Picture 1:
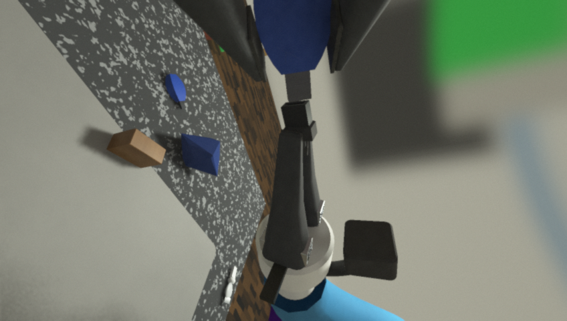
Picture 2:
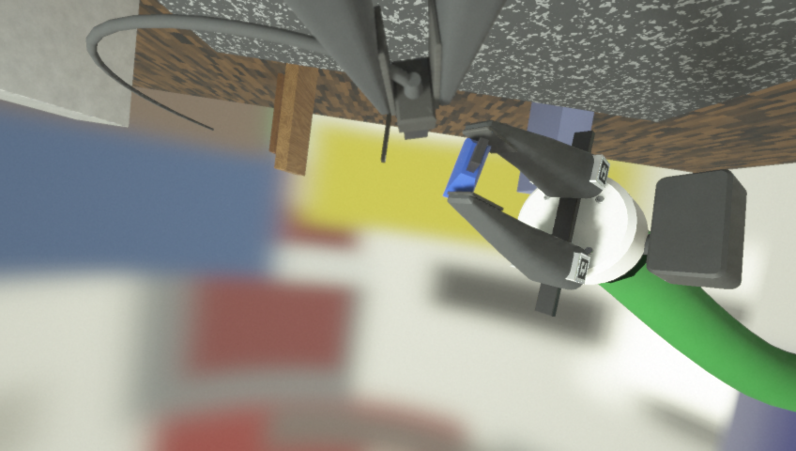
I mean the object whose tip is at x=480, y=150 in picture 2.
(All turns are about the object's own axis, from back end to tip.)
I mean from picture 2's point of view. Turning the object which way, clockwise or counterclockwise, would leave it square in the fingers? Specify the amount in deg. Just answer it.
counterclockwise, 7°

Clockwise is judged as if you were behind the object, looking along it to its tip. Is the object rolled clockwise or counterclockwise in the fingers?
counterclockwise

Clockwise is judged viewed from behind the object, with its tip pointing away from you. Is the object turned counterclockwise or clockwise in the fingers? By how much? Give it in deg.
counterclockwise, 7°

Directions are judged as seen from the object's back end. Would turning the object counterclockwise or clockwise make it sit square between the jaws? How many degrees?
clockwise, 7°
